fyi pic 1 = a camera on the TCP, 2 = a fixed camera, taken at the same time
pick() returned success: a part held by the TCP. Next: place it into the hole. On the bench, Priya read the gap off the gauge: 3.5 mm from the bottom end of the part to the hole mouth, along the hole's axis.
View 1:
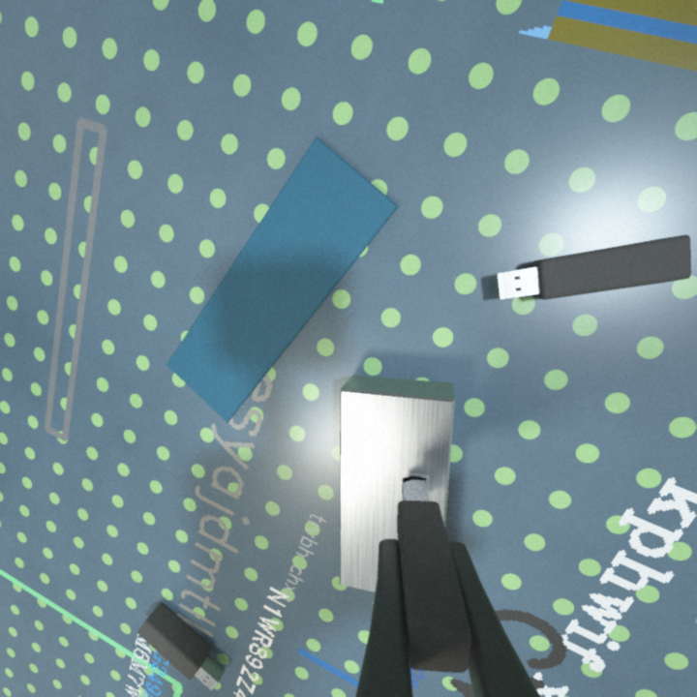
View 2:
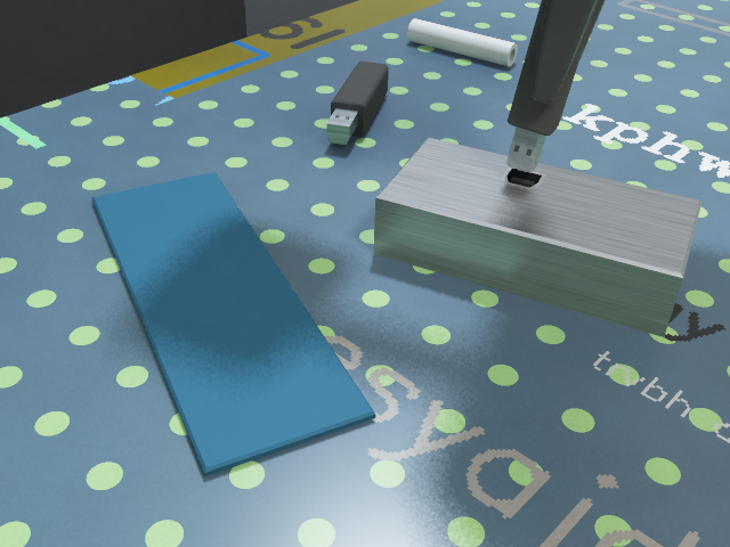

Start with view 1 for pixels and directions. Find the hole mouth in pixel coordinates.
(413, 487)
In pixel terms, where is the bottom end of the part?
(413, 489)
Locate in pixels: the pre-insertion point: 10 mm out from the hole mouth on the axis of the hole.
(411, 505)
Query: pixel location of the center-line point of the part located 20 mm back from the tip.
(421, 537)
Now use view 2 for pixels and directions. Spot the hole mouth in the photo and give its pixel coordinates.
(523, 178)
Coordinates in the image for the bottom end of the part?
(520, 166)
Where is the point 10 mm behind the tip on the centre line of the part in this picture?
(530, 132)
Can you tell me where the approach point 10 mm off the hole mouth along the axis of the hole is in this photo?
(528, 146)
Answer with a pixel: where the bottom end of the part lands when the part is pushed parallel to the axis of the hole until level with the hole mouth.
(518, 177)
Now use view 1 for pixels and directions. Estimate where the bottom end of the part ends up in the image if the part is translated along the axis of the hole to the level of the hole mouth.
(414, 484)
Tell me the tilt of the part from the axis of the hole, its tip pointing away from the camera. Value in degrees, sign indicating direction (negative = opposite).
-5
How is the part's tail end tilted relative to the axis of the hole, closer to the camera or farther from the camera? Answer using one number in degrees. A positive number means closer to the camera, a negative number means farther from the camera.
-5
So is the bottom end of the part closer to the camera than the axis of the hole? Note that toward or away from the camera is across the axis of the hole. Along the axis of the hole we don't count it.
yes
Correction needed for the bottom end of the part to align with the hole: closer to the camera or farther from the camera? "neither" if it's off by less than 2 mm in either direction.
neither
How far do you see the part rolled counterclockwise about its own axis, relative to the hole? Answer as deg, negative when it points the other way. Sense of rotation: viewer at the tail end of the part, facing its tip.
+1
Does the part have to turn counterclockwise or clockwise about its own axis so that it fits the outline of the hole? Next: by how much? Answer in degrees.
1° clockwise
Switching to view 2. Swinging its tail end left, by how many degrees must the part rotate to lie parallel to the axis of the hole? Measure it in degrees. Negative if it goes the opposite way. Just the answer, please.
+7
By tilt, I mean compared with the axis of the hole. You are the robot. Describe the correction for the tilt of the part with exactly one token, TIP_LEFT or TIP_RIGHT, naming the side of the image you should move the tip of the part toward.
TIP_RIGHT
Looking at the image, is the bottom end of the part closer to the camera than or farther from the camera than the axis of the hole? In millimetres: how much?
0.3 mm farther
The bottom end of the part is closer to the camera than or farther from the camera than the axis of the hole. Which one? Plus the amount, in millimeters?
0.3 mm farther
